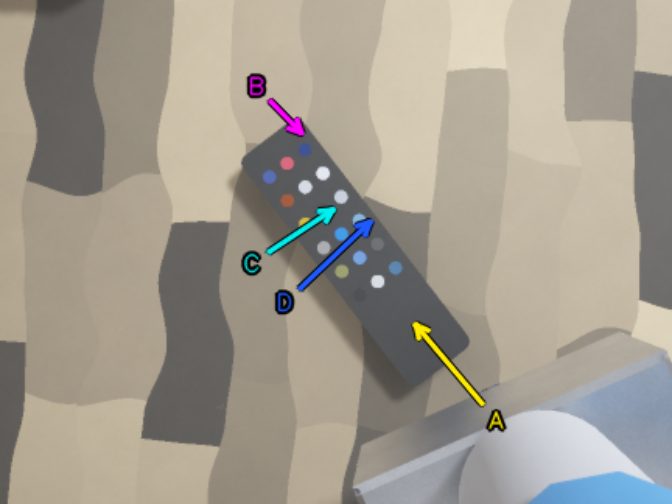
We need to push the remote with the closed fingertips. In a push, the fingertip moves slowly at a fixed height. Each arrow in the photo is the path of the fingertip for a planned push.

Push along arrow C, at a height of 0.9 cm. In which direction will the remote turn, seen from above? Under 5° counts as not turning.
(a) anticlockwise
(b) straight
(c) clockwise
c
